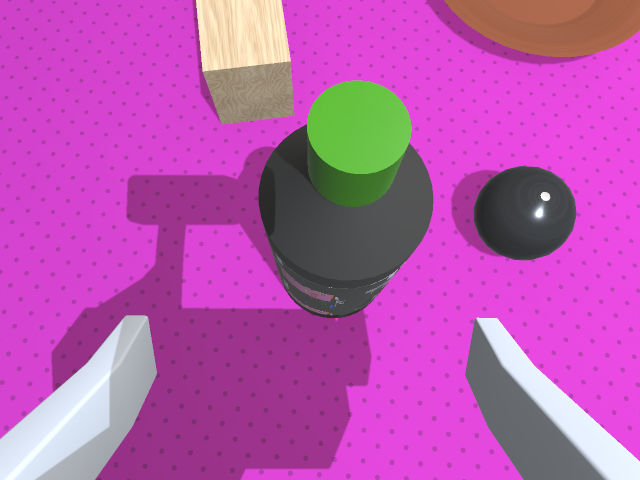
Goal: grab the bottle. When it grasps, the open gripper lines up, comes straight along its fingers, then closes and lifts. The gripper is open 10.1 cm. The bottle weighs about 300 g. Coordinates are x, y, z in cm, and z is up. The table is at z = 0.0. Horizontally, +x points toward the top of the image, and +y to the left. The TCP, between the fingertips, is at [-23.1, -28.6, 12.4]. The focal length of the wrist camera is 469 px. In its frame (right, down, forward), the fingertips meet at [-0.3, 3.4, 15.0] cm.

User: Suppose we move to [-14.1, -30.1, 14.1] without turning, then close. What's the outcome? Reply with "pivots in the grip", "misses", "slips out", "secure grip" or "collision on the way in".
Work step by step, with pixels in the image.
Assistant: Open fingertips: [206, 67] and [504, 71]
Their height above the table: 14.1 cm
Way in: clear.
The fingers overlap it by 4.2 cm from their tips.
Width at the pads: 2.0 cm
Once gripped, the pads press on it about 15° from head-on.
Weight: about 300 g
Center of mass: [338, 232]
The pads can hold that.
Answer: secure grip

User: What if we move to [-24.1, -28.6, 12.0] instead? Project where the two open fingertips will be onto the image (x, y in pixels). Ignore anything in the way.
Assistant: [153, 379] and [468, 380]

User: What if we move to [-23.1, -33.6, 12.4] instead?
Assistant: [307, 346] and [621, 348]

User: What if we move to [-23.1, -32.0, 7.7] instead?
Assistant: [272, 352] and [514, 354]
